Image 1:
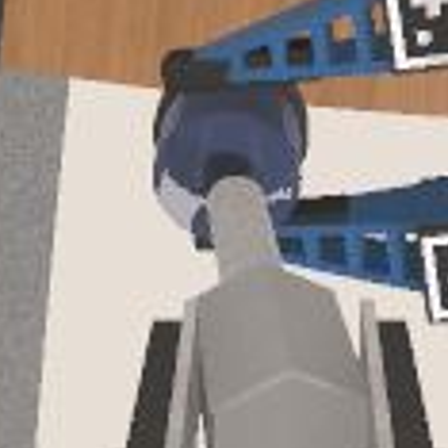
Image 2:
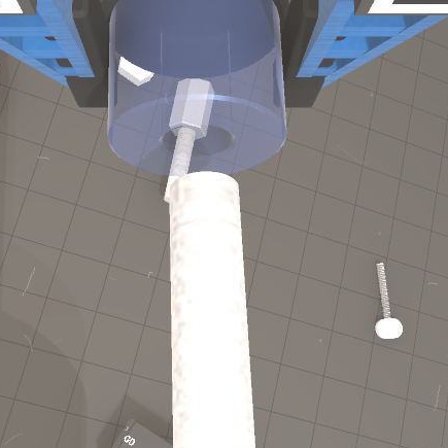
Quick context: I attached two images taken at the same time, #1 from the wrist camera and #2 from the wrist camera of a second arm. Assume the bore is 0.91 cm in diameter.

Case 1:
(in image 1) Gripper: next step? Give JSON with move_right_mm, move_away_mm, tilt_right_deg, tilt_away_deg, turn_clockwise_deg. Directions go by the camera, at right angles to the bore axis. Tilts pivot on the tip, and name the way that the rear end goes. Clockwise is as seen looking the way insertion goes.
{"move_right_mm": -1.5, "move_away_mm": -0.3, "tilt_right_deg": -7, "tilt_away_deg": 1, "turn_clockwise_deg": 0}
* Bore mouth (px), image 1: (226, 179)
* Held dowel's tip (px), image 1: (235, 201)
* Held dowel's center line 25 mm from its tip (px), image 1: (253, 281)
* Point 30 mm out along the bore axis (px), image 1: (217, 273)
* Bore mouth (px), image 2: (197, 143)
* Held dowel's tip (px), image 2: (203, 189)
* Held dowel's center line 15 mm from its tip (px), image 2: (208, 306)
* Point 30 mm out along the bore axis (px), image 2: (202, 384)
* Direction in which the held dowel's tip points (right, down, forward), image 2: [-0.03, -0.92, 0.38]
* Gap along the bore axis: 6.8 mm
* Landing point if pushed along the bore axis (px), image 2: (202, 138)
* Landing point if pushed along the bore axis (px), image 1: (236, 182)
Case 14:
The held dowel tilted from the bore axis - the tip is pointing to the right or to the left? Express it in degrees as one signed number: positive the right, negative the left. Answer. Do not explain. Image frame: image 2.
-1
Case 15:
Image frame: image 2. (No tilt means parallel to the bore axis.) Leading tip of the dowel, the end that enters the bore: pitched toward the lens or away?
Away
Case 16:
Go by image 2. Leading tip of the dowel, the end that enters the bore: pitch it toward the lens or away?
Toward the lens
